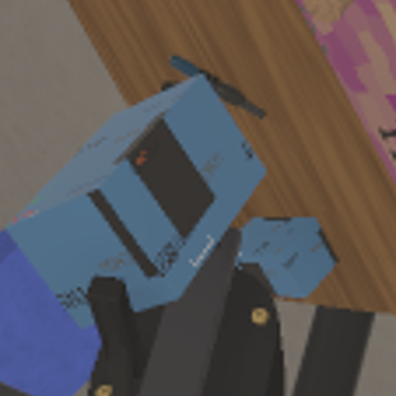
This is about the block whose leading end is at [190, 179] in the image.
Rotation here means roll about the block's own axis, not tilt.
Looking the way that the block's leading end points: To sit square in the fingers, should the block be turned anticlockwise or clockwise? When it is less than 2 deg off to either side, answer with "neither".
Clockwise
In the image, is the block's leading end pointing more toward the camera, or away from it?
Toward
